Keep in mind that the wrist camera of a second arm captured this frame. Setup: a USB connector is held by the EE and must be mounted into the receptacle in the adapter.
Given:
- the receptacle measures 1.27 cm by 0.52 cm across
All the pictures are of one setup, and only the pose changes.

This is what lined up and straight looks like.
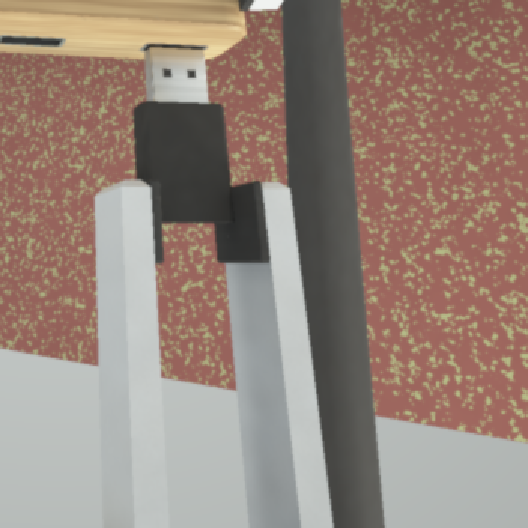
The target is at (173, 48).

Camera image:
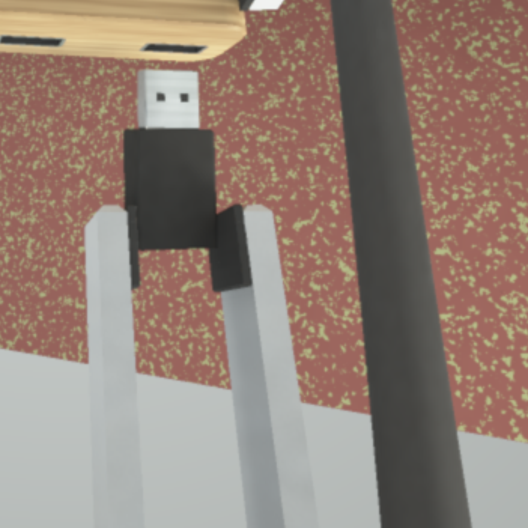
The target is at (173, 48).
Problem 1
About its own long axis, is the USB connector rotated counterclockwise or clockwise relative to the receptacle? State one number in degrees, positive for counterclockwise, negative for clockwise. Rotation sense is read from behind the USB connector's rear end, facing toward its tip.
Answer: -4
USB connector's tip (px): (167, 70)

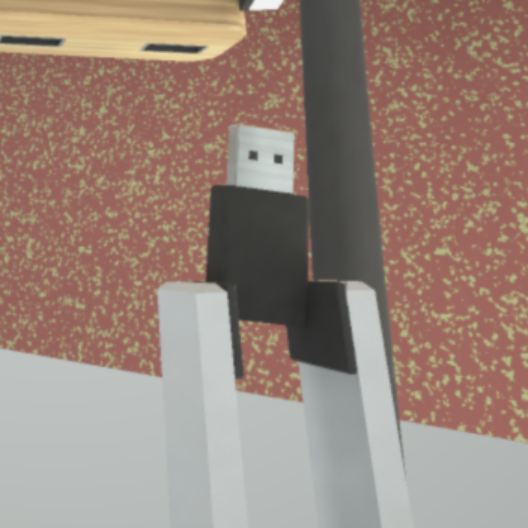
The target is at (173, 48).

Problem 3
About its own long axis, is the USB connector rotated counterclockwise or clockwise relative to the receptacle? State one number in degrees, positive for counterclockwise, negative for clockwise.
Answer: 0
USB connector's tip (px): (261, 128)
